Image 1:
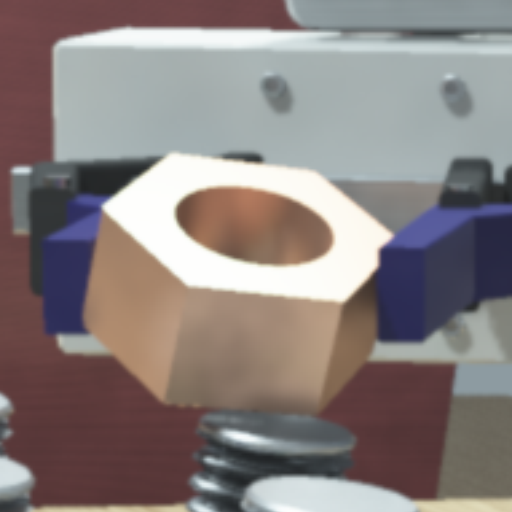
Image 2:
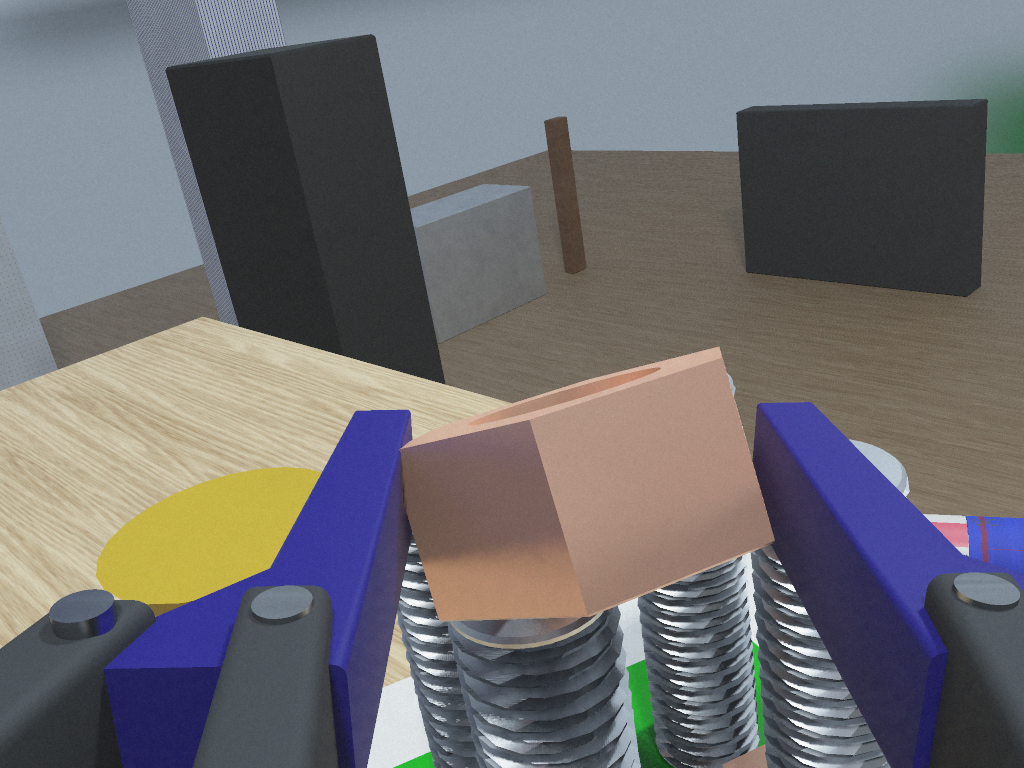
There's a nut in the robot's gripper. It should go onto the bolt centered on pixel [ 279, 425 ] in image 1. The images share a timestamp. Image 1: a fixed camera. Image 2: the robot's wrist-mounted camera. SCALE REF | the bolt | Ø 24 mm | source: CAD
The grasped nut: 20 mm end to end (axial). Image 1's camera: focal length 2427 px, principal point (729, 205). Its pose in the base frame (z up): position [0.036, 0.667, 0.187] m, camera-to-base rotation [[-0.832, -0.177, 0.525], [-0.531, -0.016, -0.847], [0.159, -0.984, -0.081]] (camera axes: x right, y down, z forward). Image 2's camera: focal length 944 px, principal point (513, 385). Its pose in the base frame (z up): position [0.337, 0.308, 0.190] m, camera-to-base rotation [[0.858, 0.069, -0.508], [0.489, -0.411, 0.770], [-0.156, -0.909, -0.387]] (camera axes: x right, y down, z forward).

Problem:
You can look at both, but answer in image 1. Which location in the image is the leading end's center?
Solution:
(229, 340)
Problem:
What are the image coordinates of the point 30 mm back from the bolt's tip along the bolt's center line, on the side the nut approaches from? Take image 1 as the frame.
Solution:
(308, 226)
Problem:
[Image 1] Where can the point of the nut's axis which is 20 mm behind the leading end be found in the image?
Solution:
(254, 227)
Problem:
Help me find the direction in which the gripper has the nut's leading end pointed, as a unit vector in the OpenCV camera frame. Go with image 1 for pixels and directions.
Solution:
[-0.27, 0.86, 0.42]
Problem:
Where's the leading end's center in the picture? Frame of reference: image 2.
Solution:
(611, 557)
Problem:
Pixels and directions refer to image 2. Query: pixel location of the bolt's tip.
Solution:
(527, 585)
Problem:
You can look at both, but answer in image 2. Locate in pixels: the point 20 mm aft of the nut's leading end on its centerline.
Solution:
(564, 399)
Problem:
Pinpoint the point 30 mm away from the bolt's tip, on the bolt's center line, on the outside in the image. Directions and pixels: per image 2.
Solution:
(491, 384)
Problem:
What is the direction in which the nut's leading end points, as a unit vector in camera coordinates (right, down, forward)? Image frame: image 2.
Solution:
[0.29, 0.96, 0.03]
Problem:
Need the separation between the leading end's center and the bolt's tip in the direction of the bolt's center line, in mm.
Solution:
9.5 mm
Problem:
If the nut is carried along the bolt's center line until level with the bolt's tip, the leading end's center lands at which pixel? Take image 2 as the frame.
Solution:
(619, 621)
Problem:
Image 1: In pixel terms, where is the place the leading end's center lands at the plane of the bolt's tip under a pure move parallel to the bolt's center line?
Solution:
(220, 402)
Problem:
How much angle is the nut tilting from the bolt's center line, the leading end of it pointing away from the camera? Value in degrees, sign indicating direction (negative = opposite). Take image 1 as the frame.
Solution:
+22
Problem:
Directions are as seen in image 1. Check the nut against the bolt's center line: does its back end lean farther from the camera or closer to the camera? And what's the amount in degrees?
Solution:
closer, 22°
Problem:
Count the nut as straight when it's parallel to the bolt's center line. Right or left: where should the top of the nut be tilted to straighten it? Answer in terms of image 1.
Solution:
left
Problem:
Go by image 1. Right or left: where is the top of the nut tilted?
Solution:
right
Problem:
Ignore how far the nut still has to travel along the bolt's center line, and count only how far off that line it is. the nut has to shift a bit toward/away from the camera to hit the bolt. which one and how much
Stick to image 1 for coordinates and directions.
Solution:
toward, 12.5 mm
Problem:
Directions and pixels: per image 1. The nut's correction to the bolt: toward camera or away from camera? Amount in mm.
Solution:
Toward camera, 12.5 mm.
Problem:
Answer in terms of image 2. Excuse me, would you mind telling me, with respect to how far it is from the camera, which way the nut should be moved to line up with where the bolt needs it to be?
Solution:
Farther from the camera
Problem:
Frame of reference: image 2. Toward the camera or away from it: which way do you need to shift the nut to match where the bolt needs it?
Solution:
Away
